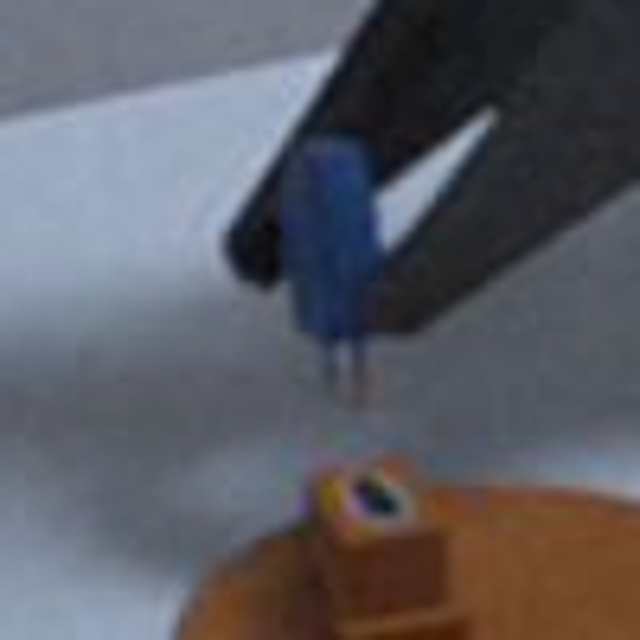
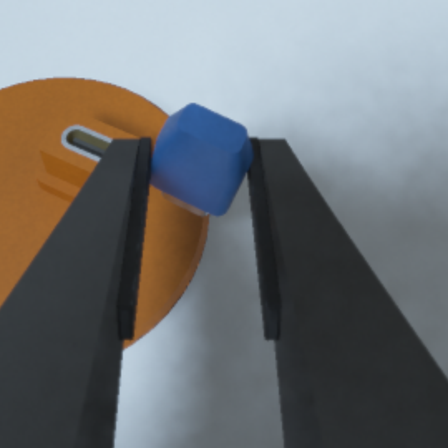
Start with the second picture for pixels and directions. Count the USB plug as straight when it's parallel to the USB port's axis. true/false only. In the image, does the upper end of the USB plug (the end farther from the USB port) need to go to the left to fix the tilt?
true

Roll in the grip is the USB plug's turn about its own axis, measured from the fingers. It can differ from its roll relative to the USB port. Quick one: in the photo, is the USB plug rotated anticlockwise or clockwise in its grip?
It's rotated clockwise in its grip.

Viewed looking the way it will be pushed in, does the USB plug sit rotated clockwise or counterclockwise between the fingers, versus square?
clockwise

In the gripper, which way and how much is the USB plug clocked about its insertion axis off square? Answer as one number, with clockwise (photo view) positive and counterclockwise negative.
24°

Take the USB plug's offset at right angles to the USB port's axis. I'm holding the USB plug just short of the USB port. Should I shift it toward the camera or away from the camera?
I should shift it away from the camera.

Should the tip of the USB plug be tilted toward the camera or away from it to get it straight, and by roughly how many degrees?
Toward the camera, 6°

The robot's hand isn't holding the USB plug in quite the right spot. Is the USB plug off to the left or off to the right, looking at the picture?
It's off to the right.

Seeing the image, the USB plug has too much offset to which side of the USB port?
The right
